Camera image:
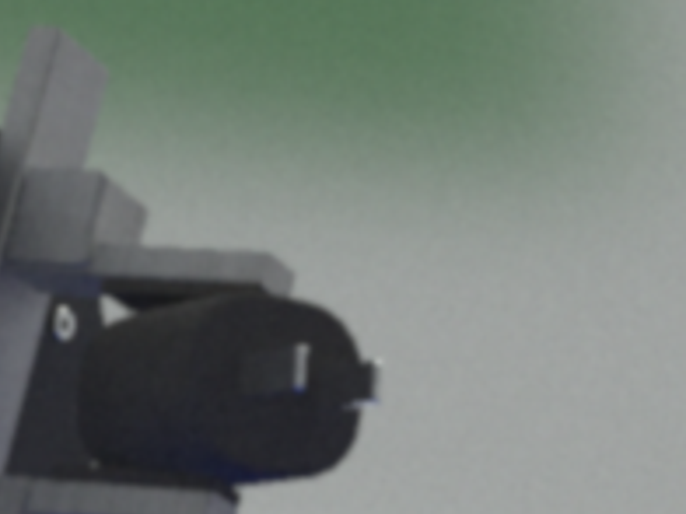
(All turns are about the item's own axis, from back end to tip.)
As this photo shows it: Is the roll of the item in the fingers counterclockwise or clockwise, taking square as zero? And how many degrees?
11.2 degrees counterclockwise
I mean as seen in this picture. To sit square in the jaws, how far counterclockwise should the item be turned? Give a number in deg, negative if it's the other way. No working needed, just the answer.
-11.2
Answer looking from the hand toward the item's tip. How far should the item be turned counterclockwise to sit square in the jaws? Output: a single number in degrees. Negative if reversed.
11.2
